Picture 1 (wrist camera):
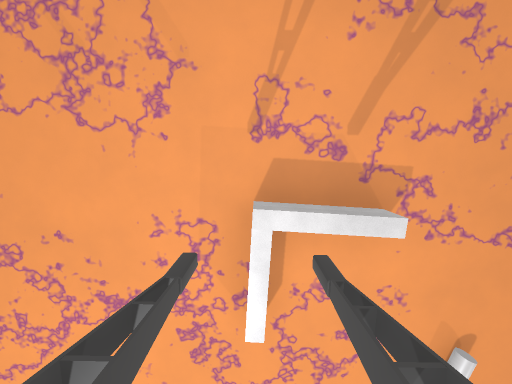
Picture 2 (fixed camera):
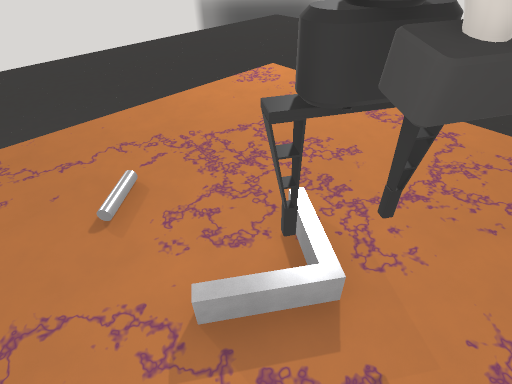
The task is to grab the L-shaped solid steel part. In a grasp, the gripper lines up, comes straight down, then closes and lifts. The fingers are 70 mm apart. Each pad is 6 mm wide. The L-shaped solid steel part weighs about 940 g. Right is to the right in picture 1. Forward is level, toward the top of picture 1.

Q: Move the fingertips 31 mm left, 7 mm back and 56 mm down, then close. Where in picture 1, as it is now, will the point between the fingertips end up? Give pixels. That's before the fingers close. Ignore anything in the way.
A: (220, 238)

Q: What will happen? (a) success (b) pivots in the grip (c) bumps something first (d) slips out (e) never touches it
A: c

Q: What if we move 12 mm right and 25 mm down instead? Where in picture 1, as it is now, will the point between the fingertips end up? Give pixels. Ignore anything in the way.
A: (272, 244)

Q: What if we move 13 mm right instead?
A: (276, 260)

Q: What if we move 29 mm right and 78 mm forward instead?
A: (306, 129)

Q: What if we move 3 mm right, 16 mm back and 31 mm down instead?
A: (258, 261)
